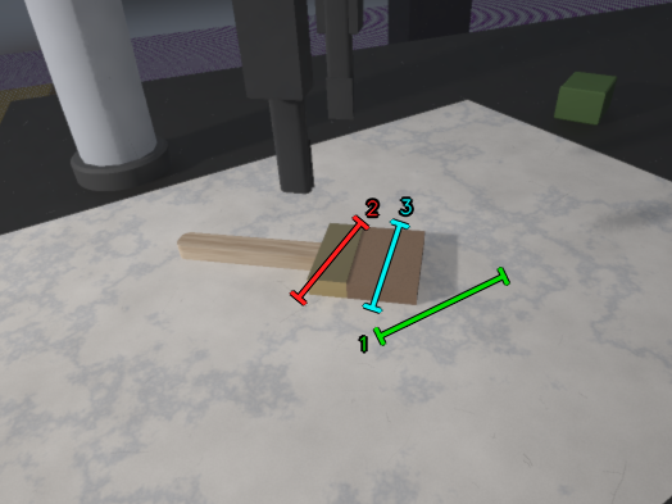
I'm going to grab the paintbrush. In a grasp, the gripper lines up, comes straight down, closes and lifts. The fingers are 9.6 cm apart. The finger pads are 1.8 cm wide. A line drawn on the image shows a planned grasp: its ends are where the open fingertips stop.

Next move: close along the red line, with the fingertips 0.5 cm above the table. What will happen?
It's held firmly, and lifts cleanly.
